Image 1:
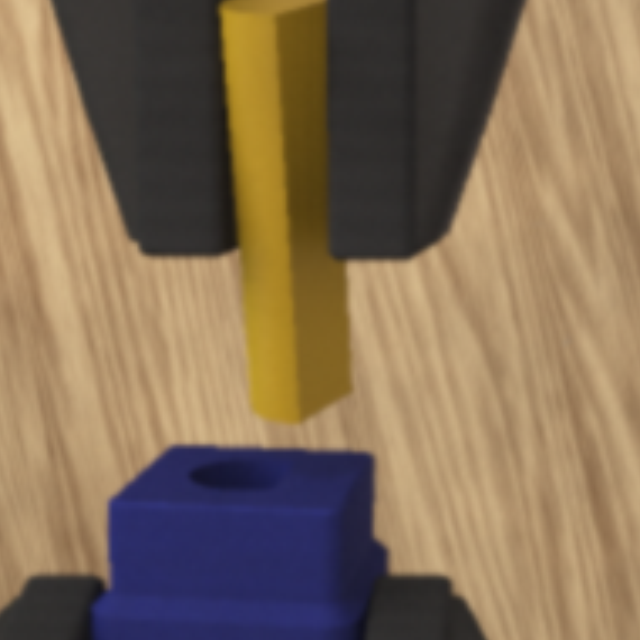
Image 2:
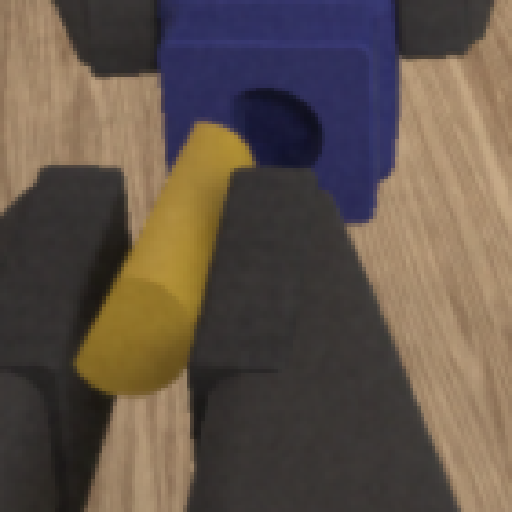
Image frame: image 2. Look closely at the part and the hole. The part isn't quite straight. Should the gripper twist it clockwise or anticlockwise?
anticlockwise

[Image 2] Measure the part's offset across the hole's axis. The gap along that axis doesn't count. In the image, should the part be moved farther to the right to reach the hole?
Yes

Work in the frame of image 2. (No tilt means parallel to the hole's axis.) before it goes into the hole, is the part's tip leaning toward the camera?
no

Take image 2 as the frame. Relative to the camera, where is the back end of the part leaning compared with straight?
Toward the camera

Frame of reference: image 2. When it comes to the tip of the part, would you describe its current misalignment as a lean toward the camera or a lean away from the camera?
Away
